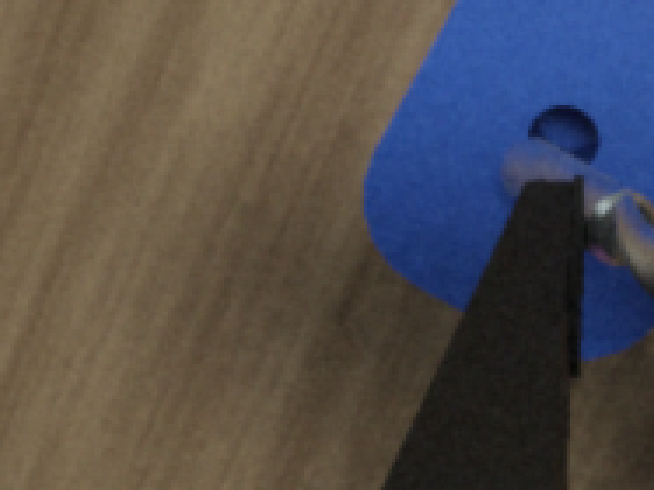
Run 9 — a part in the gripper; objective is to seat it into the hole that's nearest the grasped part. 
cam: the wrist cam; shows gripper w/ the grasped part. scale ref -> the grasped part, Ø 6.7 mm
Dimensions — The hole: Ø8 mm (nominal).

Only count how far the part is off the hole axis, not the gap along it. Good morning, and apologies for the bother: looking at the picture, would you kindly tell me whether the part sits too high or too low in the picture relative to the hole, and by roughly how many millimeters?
Too low, by 1.2 mm
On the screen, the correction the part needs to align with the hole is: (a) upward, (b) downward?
(a) upward
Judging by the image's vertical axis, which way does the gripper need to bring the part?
Up
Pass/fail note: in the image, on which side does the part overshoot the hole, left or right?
Left
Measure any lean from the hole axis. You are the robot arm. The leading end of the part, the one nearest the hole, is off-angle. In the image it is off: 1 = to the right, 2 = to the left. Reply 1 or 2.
2
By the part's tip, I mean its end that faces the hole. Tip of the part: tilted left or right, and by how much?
Left by 22°
